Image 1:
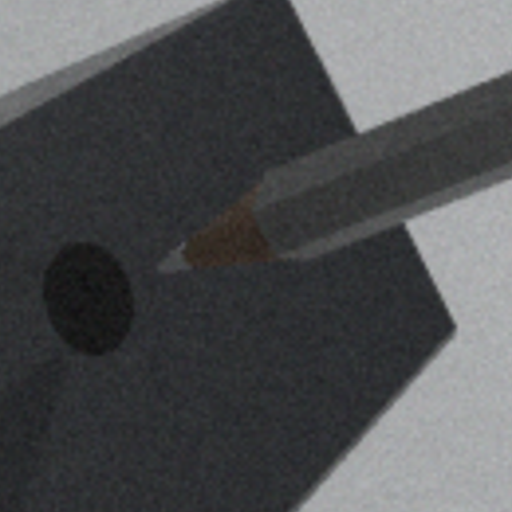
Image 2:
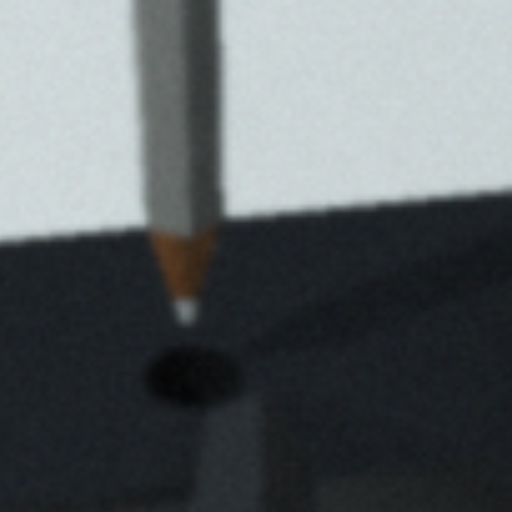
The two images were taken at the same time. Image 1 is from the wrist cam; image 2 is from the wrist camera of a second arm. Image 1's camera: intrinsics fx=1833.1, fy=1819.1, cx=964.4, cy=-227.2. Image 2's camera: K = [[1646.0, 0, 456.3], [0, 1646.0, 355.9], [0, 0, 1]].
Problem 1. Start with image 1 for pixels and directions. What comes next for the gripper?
It's lined up and straight, so slide it straight in.
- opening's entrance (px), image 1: (89, 298)
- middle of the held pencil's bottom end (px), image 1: (162, 266)
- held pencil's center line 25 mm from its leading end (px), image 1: (452, 149)
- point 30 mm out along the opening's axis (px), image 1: (434, 159)
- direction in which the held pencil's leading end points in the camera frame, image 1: [-0.90, 0.39, 0.22]
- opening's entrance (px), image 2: (193, 376)
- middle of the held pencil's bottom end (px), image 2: (186, 320)
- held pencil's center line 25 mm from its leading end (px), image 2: (177, 55)
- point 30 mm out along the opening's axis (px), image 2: (185, 69)
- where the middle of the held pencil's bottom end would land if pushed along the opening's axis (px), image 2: (188, 377)
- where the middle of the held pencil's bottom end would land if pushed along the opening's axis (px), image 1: (93, 294)
